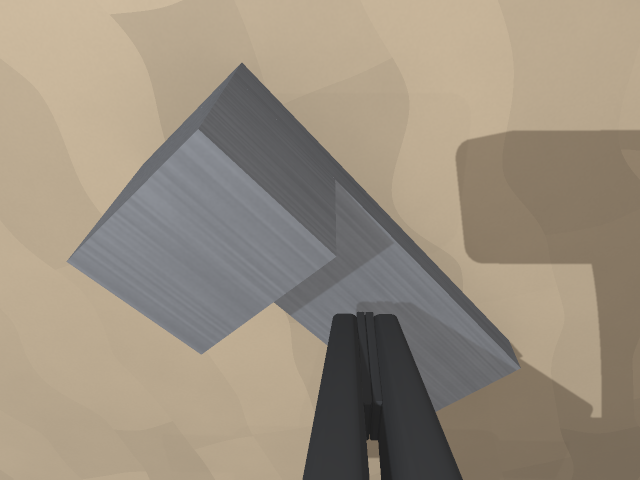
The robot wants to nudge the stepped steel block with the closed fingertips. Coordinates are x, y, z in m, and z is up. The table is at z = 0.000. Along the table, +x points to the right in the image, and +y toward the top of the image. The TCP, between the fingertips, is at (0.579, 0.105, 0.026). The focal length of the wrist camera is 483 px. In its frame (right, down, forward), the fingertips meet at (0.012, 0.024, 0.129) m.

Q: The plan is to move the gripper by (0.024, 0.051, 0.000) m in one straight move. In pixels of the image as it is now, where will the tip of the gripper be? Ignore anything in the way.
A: (490, 152)

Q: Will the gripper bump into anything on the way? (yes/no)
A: no
